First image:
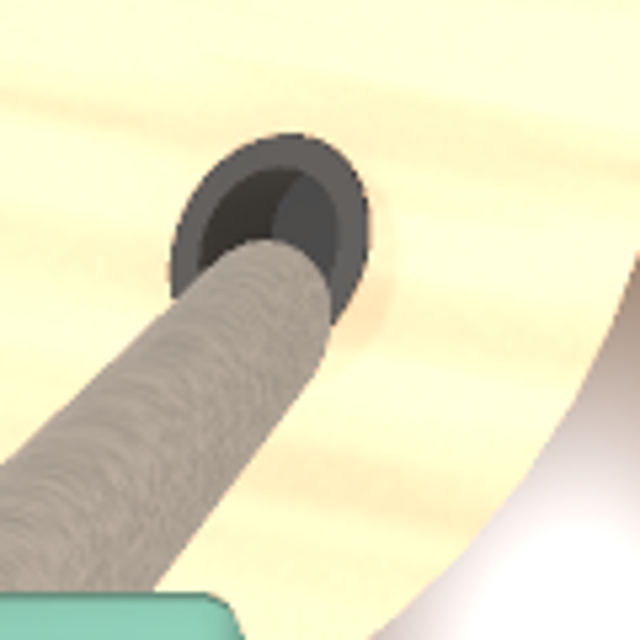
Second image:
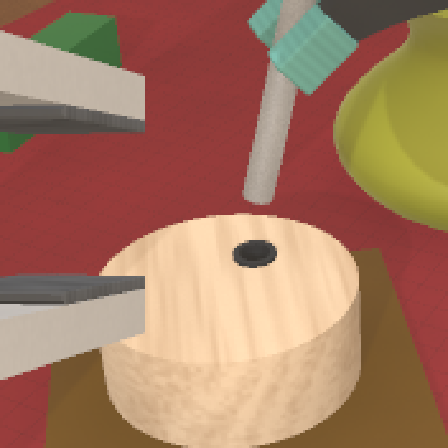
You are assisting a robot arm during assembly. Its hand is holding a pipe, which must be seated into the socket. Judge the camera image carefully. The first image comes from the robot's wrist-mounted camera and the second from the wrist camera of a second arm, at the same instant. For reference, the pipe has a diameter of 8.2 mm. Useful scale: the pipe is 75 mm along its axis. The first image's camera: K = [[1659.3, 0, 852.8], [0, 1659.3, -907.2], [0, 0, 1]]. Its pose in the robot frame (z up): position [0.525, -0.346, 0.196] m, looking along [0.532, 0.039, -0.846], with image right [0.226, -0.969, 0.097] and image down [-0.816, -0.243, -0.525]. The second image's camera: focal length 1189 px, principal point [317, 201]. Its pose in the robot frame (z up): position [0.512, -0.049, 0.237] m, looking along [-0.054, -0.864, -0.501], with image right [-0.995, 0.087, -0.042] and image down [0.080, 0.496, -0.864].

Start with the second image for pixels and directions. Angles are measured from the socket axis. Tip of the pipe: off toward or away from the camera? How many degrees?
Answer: Away, 2°
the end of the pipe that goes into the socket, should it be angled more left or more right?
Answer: right
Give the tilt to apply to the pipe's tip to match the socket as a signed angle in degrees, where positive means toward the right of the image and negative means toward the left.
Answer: +14°
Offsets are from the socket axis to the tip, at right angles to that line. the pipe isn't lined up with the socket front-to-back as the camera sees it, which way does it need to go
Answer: forward, toward the camera
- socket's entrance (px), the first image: [269, 247]
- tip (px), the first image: [257, 326]
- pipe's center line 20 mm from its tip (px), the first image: [103, 499]
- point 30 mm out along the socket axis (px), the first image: [146, 286]
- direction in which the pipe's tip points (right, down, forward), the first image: [0.00, 0.32, 0.95]
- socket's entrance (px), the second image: [254, 251]
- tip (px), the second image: [258, 196]
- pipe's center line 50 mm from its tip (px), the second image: [293, 27]
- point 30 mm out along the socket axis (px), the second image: [246, 155]
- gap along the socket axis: 15.5 mm
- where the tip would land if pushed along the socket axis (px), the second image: [261, 244]
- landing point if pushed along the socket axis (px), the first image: [307, 301]
